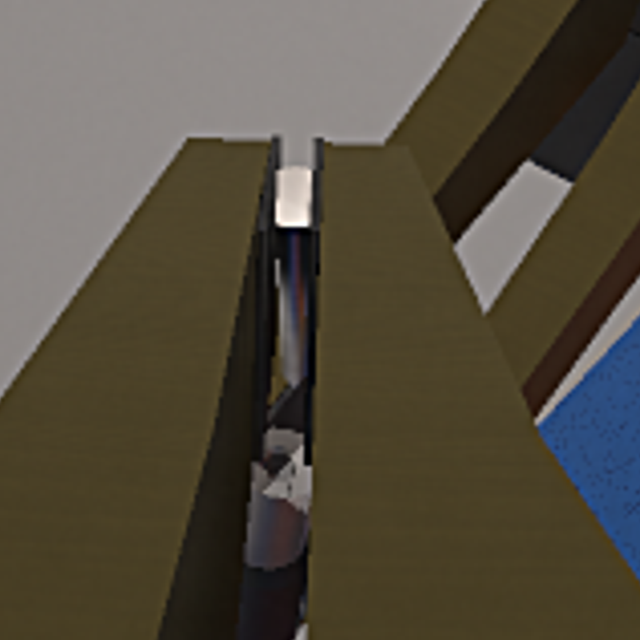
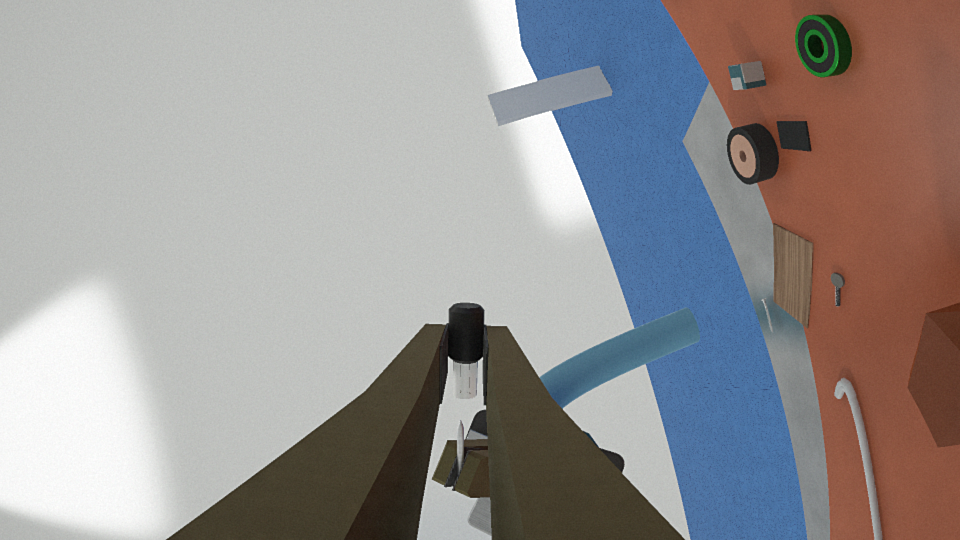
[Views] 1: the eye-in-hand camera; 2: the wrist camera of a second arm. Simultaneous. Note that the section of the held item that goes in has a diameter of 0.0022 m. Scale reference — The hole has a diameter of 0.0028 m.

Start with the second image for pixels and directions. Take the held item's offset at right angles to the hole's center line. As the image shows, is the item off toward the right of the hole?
No
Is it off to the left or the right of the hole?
left
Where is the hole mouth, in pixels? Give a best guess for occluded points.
x=464, y=394
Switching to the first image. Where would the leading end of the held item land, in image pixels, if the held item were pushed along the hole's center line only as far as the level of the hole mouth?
x=281, y=442
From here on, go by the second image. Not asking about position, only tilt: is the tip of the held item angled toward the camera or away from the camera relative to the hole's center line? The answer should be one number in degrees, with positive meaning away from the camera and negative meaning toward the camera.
-15
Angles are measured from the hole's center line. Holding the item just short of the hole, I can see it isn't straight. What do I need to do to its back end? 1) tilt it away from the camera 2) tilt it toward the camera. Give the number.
2
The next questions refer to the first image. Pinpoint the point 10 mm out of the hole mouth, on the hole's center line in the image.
x=295, y=394
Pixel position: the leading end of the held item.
x=294, y=385
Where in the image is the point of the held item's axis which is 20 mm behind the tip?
x=294, y=273
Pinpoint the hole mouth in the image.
x=280, y=463
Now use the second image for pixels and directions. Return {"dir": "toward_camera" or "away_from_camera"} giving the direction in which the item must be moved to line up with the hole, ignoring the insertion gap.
{"dir": "away_from_camera"}
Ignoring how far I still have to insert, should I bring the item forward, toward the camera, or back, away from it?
I should bring it back.
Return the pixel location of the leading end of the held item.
x=460, y=420
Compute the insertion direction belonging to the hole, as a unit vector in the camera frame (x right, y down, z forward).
[0.03, -0.99, -0.12]
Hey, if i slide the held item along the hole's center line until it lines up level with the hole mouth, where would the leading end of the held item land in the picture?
x=461, y=396
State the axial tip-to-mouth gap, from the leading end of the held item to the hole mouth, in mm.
8
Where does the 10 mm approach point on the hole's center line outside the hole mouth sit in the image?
x=464, y=422
